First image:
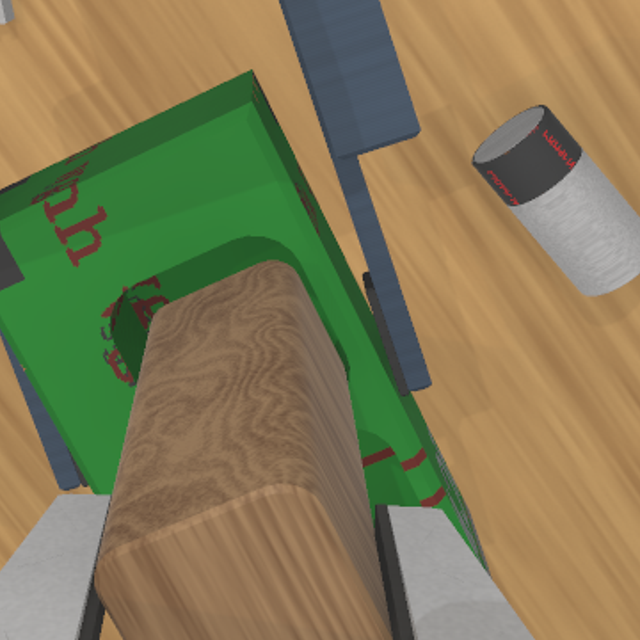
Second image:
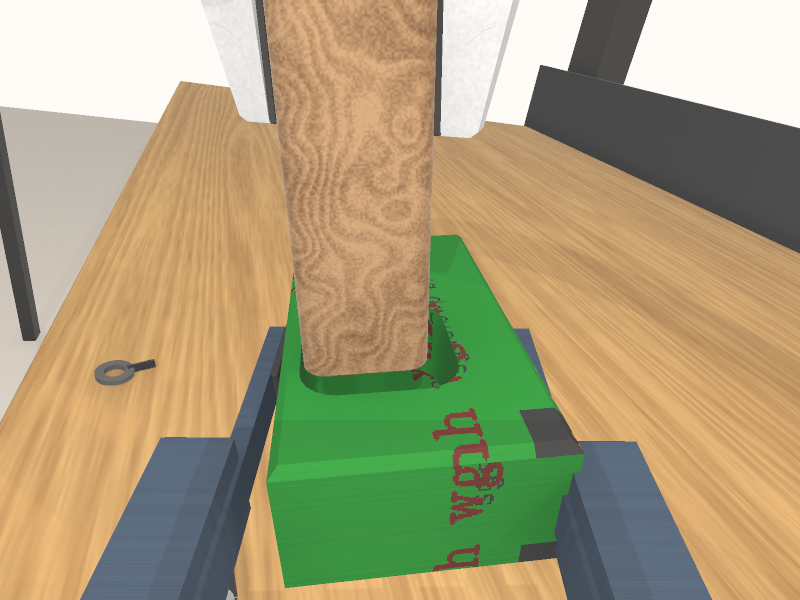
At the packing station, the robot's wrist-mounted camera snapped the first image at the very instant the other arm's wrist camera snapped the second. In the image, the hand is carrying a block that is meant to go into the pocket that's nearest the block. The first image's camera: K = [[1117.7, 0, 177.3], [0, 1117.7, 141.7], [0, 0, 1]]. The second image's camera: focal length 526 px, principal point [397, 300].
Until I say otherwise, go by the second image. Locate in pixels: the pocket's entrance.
[376, 344]
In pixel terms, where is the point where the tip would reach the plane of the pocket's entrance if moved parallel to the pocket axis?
[364, 342]
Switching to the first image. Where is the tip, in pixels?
[248, 350]
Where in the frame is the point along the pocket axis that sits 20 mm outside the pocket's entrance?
[226, 406]
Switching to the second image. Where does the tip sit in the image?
[363, 340]
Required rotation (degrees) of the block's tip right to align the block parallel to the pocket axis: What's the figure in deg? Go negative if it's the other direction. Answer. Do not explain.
0
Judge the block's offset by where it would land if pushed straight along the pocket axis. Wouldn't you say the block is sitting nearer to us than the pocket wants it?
No
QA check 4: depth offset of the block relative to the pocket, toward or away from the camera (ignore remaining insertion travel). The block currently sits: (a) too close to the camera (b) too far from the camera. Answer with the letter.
b
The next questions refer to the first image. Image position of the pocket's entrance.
[229, 349]
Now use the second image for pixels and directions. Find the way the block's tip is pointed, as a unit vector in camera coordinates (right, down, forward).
[0.00, 0.87, 0.49]
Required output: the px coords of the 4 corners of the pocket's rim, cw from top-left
[304, 311], [436, 303], [466, 385], [297, 398]
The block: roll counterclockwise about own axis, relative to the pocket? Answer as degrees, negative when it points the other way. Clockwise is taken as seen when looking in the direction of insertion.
0
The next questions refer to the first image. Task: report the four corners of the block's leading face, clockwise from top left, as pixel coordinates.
[146, 316], [284, 254], [349, 384], [213, 441]
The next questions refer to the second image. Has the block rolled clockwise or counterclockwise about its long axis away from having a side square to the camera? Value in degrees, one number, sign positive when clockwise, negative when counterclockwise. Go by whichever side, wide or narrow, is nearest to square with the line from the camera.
-2
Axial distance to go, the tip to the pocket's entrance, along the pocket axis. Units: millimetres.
0.5 mm
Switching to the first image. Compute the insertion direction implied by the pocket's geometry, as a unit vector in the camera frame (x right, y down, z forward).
[0.07, -0.24, 0.97]
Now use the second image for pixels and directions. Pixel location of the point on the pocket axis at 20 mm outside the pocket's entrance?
[374, 264]
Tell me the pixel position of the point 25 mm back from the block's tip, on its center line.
[359, 238]
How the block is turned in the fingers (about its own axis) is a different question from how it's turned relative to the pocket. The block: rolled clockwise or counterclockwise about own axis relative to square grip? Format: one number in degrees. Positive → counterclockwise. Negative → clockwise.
27
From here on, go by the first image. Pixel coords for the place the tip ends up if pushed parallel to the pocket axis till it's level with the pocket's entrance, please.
[248, 348]
